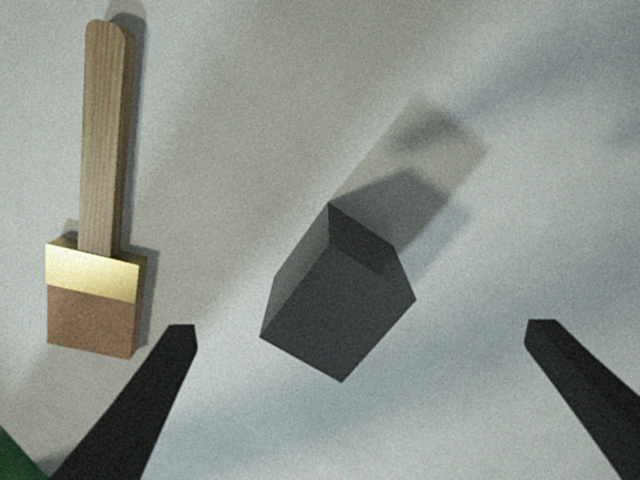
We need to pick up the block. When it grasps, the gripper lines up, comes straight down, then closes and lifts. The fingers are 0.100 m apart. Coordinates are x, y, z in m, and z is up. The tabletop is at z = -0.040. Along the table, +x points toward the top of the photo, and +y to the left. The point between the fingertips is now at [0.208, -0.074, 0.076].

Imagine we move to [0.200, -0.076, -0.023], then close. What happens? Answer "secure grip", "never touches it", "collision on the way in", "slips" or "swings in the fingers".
slips

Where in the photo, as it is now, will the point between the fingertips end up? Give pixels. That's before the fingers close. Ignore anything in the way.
[346, 236]

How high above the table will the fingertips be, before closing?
0.017 m

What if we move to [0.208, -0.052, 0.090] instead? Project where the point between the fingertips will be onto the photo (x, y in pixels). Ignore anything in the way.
[283, 364]

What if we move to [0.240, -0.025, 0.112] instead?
[121, 302]

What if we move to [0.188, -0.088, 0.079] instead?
[400, 391]

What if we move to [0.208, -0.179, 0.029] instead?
[603, 266]

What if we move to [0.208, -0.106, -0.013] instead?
[406, 230]

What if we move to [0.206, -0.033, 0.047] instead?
[244, 290]

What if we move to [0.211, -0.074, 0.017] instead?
[348, 247]
